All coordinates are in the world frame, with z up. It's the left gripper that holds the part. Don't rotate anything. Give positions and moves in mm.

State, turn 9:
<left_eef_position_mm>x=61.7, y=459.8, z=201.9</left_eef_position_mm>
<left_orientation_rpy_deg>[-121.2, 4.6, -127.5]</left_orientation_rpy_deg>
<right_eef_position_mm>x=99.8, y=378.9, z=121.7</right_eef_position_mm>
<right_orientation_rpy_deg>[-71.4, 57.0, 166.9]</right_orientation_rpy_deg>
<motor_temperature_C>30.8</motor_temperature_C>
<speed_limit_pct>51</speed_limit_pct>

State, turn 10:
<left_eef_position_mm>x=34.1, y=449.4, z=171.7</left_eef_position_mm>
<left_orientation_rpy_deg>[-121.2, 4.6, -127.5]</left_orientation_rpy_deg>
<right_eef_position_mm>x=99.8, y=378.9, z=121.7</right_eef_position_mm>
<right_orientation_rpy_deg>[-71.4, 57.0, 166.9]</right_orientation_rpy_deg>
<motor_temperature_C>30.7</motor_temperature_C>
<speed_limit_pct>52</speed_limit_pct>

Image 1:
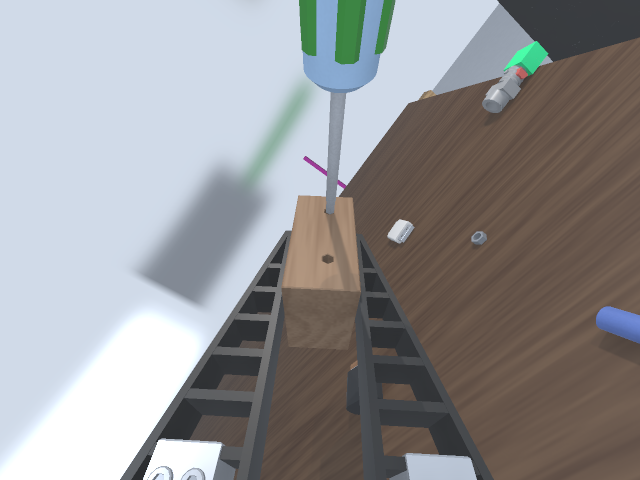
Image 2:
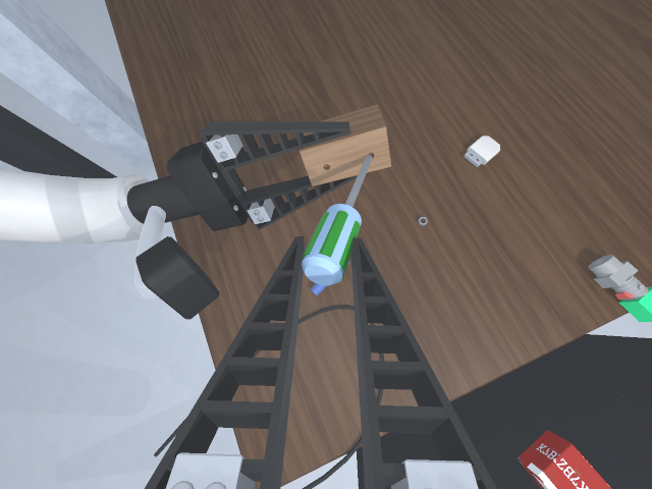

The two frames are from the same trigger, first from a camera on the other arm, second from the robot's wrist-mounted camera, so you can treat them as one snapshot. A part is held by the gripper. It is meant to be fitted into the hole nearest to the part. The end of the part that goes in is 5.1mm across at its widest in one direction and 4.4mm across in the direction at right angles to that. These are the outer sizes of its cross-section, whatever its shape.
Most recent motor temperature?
30.7 C
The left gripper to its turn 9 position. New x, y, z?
x=61.7, y=459.8, z=201.9
